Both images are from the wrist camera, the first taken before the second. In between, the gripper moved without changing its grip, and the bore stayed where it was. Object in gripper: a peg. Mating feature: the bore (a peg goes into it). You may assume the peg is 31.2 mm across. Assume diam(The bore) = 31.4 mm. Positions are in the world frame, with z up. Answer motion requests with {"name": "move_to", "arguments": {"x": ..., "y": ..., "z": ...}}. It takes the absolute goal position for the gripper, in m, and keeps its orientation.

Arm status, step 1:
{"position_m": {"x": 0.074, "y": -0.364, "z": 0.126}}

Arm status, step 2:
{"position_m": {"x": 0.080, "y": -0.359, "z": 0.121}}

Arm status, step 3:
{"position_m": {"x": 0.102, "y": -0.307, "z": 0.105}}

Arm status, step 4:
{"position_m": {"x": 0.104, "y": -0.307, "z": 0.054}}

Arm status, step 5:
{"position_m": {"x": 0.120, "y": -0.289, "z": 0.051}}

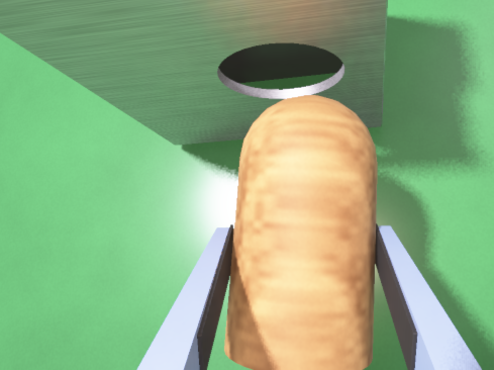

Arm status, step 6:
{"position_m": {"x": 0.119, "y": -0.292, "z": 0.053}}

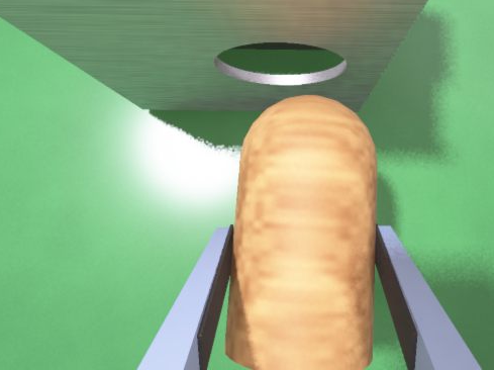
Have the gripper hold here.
{"name": "move_to", "arguments": {"x": 0.119, "y": -0.292, "z": 0.053}}
